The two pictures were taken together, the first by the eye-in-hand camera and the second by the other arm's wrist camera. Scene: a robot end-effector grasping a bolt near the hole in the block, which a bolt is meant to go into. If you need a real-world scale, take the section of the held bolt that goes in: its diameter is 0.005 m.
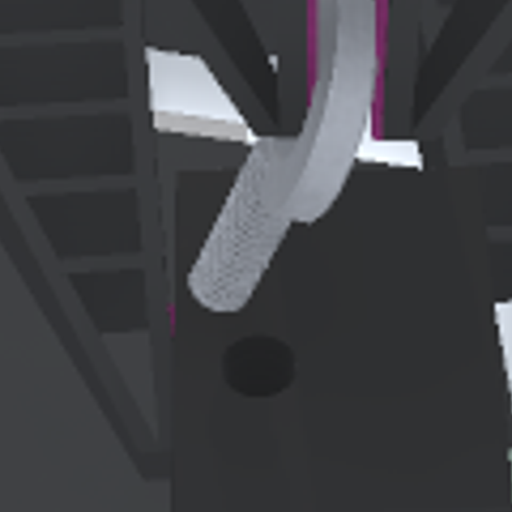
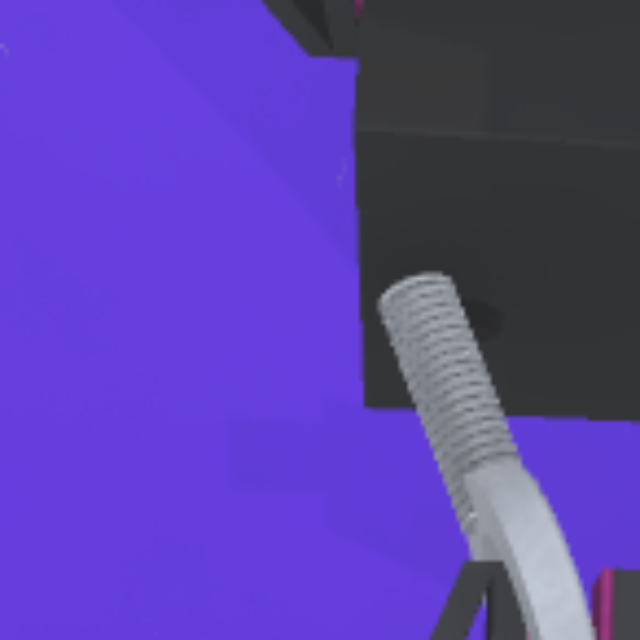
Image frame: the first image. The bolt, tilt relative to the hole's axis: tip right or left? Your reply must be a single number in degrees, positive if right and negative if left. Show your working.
Tip at [218, 288]
20 mm back along its center line: [310, 111]
If it were straight, that would be at [203, 92]
The difference has a component of 105.5 px right
At about 14.63 px/mm, that's 105.5 / 14.63 = 7.2 mm
Its rear end leans asin(7.2 / 20) = 21° that way, so its tip points left
So: -21

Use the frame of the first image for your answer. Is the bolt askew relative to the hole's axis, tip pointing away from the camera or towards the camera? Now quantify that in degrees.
away, 3 degrees

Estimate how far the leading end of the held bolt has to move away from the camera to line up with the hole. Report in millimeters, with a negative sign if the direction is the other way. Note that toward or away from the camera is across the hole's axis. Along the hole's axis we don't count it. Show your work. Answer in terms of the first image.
The first image: tip at [218, 288], hole at [258, 366]
The second image: tip at [415, 293], hole at [460, 321]
Let g be the gap along the axis, d the offset away from the first image's camera, and s the offset to the right in the first image
s ≈ -2.7 mm
In the first image it looks 6.1 mm out along the axis: 0.62 g + 0.78 d + 0.01 s = 6.1
In the second image it looks -1.6 mm out along the axis: 0.87 g - 0.49 d - 0.01 s = -1.6
Solving: g = 1.8 mm, d = 6.5 mm
So: -6.5

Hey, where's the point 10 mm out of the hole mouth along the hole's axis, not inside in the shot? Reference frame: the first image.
[254, 279]

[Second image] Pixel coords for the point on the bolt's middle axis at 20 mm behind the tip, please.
[524, 581]

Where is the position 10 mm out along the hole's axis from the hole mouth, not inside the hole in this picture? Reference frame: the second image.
[455, 459]

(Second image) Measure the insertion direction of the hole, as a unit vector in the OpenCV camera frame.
[0.01, -0.93, 0.36]

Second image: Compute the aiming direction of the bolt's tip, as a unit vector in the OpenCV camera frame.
[-0.35, -0.89, 0.28]

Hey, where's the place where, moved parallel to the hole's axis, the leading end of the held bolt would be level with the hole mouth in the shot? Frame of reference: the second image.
[416, 269]

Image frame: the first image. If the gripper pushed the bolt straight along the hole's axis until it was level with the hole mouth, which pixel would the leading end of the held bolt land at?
[219, 302]

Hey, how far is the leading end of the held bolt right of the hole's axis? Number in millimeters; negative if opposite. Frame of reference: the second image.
-3.0

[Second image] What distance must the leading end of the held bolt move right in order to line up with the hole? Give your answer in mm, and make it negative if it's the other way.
3.0

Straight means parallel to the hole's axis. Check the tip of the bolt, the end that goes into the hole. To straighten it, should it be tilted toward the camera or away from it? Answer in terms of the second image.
Away from it

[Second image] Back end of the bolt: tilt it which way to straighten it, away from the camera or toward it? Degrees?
Toward the camera, 2°
